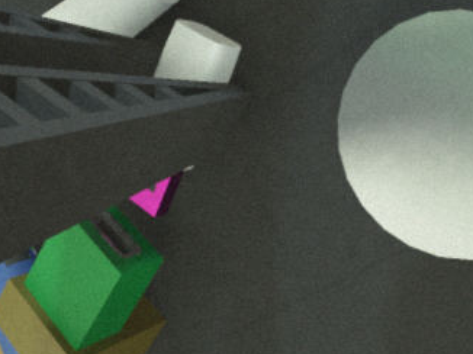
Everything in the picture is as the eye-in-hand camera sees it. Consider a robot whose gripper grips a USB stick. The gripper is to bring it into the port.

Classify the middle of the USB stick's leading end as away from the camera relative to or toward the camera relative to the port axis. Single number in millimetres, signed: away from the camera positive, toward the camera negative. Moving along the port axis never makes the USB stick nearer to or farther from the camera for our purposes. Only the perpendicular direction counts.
3
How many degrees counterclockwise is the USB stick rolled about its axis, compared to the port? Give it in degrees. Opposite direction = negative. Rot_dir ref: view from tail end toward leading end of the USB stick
0
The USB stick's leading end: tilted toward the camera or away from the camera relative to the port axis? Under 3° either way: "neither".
toward
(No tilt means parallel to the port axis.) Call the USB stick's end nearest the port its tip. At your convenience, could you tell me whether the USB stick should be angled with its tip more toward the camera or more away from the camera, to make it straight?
Away
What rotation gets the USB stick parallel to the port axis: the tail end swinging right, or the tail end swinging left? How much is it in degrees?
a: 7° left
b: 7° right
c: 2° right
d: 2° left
b
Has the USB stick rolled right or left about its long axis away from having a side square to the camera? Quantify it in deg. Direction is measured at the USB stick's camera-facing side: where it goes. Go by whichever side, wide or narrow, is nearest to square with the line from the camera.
left, 34°
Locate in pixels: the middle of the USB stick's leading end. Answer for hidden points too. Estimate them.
(141, 202)
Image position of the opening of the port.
(114, 233)
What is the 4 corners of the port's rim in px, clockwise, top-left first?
(89, 216), (105, 212), (139, 250), (123, 255)
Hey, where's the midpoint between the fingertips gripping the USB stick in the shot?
(198, 95)
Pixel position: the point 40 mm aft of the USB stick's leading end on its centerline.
(206, 38)
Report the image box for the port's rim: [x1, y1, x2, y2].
[89, 212, 139, 255]
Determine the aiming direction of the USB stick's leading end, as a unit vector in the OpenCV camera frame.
[-0.38, 0.89, 0.24]
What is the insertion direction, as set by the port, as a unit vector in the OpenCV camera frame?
[-0.48, 0.80, 0.36]
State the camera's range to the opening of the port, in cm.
16.5 cm
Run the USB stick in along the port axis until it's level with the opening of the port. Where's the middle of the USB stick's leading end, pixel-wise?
(125, 230)
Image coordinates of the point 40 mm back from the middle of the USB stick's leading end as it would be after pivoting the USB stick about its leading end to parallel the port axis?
(225, 55)
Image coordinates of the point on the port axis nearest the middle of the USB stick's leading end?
(130, 205)
